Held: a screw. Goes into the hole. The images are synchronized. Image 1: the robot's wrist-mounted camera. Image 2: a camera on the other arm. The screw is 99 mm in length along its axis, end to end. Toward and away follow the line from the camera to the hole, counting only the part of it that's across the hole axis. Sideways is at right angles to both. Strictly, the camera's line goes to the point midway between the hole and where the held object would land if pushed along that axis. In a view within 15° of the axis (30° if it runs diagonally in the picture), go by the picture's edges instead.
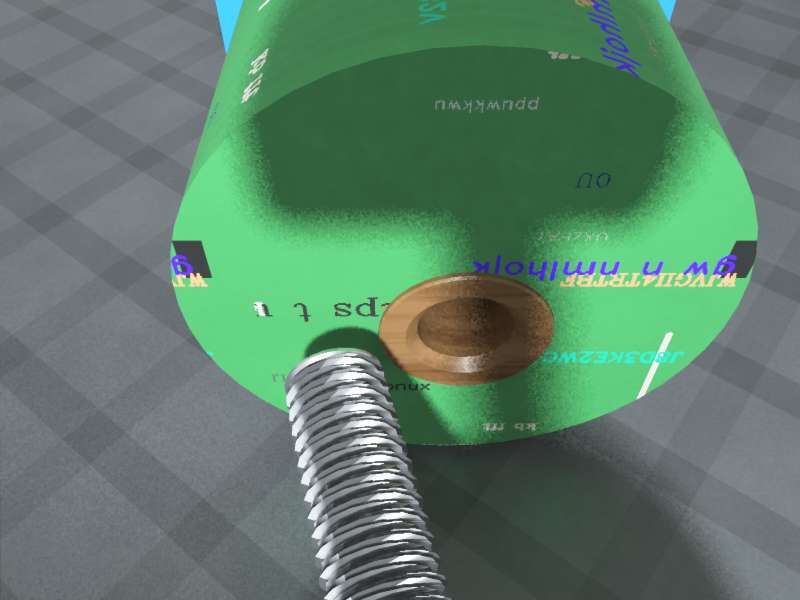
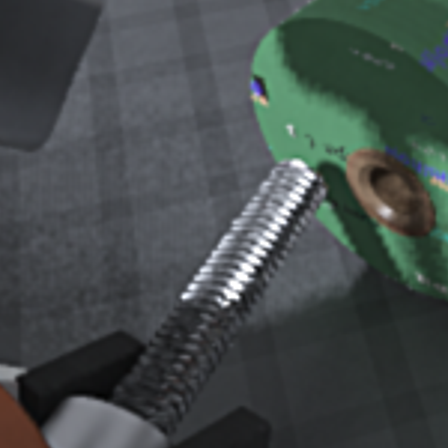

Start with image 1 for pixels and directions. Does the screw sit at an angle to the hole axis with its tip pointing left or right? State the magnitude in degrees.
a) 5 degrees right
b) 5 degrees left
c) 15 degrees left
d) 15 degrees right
c

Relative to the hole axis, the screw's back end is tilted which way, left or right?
right

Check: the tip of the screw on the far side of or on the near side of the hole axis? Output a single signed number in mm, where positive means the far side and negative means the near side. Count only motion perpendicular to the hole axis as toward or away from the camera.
-2.3

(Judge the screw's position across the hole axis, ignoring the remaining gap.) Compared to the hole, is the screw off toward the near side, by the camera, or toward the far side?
Toward the near side, 2.3 mm.
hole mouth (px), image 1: [466, 337]
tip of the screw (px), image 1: [333, 377]
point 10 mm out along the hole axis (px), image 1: [470, 387]
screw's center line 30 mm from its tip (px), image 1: [377, 561]
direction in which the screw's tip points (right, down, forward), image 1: [-0.25, -0.72, 0.64]
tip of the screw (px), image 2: [301, 180]
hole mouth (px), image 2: [388, 195]
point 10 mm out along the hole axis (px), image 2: [364, 218]
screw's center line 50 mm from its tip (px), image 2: [205, 321]
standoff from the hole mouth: 9.6 mm
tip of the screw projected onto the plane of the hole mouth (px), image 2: [324, 159]
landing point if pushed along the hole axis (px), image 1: [336, 329]

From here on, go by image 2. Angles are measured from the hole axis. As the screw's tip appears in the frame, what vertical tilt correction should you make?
Tip tilted down

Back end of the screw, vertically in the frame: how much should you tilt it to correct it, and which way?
11°, up
